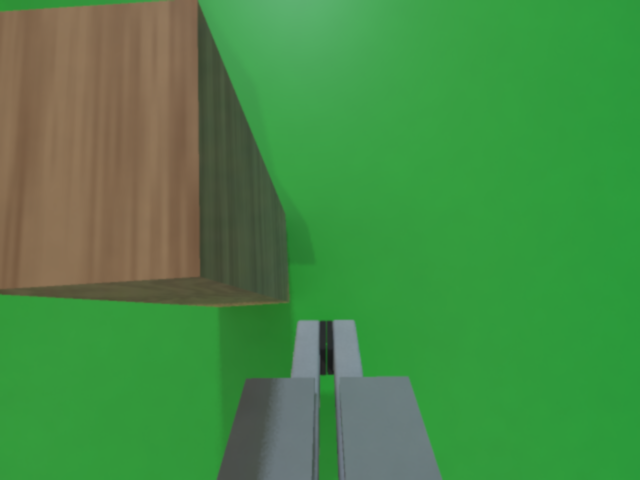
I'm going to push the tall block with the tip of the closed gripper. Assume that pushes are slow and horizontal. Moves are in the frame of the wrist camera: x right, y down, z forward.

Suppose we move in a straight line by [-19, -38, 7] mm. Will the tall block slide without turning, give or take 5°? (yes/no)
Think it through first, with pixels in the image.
The push goes from [326, 332] to [278, 231].
In the image, it goes mostly up.
The center of mass is at [213, 230]. Projected to the push's height, it's at [243, 252].
The push's line passes right of the center of mass.
Pushing up, right of the center of mass, turns it counterclockwise.
Answer: no

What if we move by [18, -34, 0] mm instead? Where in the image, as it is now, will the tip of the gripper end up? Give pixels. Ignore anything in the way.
[375, 243]

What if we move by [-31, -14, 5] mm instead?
[245, 292]

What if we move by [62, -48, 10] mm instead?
[480, 207]
